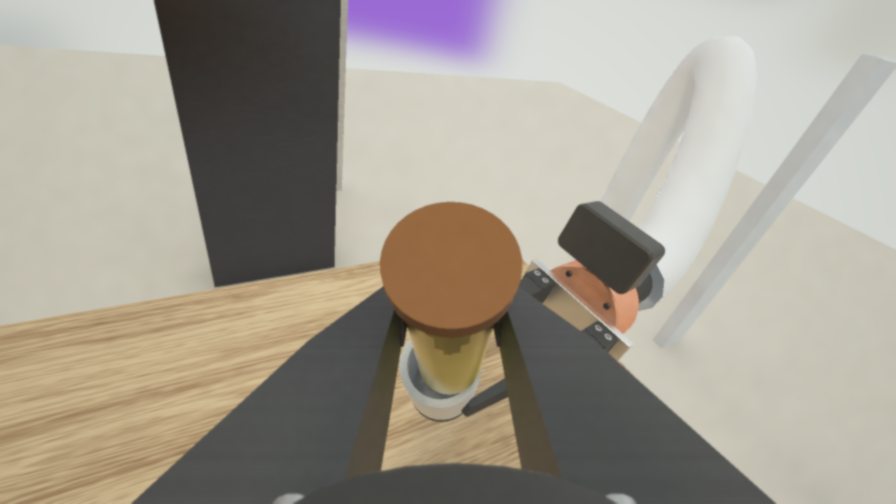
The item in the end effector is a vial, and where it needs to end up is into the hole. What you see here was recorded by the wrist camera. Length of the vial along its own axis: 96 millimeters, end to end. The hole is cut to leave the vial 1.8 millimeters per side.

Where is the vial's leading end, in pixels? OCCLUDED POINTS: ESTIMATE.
(449, 362)
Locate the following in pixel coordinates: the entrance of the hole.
(440, 364)
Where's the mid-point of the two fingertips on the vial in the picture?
(450, 298)
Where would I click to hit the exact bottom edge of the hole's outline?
(440, 399)
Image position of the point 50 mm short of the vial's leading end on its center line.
(450, 325)
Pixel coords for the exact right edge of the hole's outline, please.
(474, 364)
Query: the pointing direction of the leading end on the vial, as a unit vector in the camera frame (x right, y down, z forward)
[0.00, 0.48, 0.88]
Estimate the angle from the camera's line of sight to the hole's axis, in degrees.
13 degrees
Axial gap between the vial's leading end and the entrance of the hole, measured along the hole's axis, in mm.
Unclear from nearly end-on: about 5 to 25 mm. A side view would help.
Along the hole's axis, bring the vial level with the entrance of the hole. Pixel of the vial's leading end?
(449, 366)
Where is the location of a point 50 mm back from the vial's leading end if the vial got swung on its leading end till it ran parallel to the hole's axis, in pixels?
(450, 325)
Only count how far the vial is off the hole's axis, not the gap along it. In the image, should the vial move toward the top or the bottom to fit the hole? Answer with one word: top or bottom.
top
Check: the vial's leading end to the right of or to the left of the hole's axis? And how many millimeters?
right, 4 mm
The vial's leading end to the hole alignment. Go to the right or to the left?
left
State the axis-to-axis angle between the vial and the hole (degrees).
0 degrees
